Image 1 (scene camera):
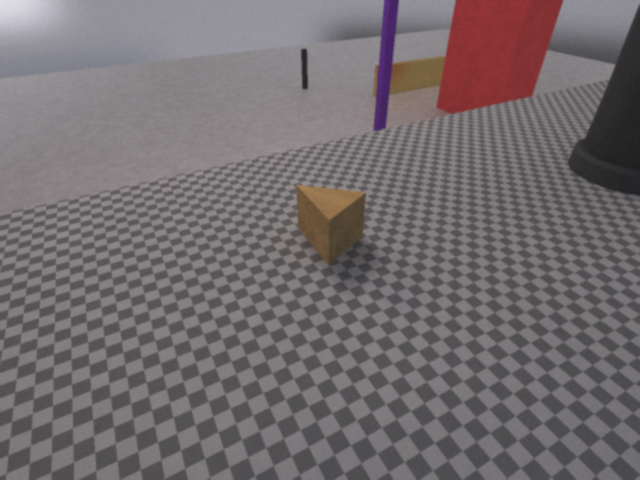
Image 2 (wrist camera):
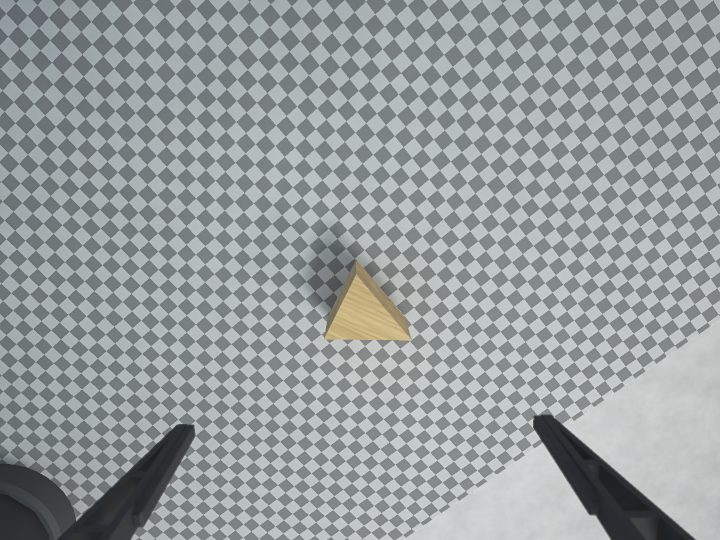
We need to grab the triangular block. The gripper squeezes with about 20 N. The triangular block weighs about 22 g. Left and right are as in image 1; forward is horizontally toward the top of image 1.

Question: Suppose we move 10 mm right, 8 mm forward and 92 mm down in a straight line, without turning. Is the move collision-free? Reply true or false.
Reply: true
